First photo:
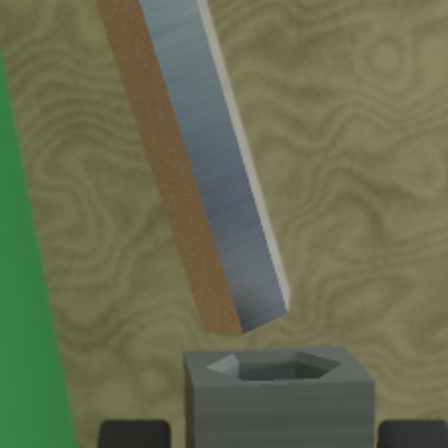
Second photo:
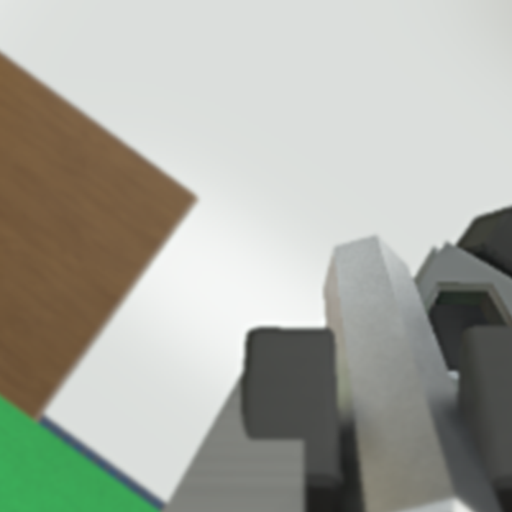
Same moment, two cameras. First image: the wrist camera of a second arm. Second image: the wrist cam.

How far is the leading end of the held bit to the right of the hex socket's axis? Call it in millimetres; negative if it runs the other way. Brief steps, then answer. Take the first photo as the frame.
Tip at (249, 316), hex socket at (274, 365)
Gap along the axis ≈ 1.9 mm
Pushed straight in, it lands at (249, 336)
Its miss has a component of 24.5 px to the left
Scale that way ≈ 11.23 px/mm
Offset = 24.5 / 11.23 = 2.2 mm
Final answer: -2.2
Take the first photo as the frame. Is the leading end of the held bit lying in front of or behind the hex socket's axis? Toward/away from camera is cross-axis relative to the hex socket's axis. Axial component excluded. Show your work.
Tip at (249, 316), hex socket at (274, 365)
Gap along the axis ≈ 1.9 mm
Pushed straight in, it lands at (249, 336)
Its miss has a component of 28.5 px away from the viewer
Scale that way ≈ 2.47 px/mm
Offset = 28.5 / 2.47 = 11.5 mm
Final answer: behind
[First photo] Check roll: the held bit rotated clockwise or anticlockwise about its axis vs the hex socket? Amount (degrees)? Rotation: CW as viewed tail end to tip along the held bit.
anticlockwise, 17°
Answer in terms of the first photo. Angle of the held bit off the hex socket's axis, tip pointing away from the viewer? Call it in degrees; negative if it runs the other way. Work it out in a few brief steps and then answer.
If it were straight, the held bit would be seen about 79° from end-on
It's seen about 66° from end-on
Its tail end leans 79 - 66 = 13° toward the viewer, so its tip points away from the viewer
Final answer: 13
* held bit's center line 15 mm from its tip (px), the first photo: (203, 168)
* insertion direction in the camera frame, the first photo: [0.02, 0.97, 0.25]
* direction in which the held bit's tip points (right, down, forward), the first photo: [0.29, 0.85, 0.45]
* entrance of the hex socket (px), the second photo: (464, 330)
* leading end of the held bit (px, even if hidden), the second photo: (364, 275)
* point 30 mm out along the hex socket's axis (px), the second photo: (492, 283)
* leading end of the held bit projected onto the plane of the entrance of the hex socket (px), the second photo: (364, 278)
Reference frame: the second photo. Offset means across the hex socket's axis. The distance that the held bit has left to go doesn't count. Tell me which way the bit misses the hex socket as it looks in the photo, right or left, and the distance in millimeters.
Left, 10.4 millimeters
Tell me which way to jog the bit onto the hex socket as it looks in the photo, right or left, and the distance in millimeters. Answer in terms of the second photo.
Right, 10.4 millimeters
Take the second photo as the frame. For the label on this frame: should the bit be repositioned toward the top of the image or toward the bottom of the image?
Bottom
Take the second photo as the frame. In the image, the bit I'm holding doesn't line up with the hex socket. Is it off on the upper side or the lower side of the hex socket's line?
upper
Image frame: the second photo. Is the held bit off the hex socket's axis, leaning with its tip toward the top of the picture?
yes
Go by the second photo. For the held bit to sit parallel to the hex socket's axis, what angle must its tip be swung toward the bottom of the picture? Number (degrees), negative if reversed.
21
